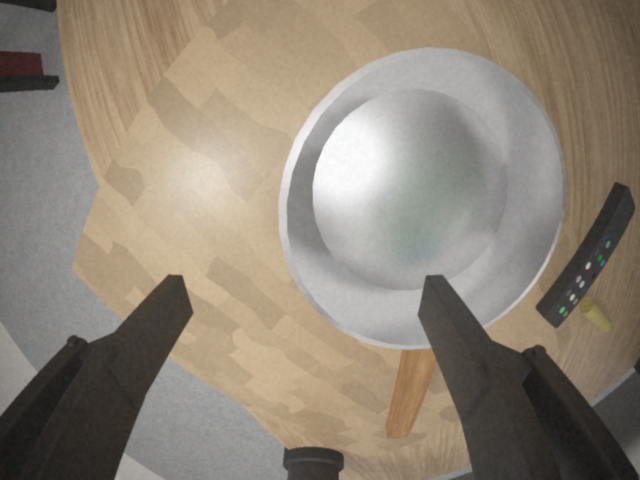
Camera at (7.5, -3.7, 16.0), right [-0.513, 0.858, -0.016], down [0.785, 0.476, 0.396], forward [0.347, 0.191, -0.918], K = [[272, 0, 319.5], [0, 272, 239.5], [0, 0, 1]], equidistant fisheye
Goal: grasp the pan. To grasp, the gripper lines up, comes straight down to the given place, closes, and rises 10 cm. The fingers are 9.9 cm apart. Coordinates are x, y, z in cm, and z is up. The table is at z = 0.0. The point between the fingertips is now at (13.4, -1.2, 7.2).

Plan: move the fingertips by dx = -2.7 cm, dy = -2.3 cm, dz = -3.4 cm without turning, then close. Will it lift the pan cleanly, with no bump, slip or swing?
No
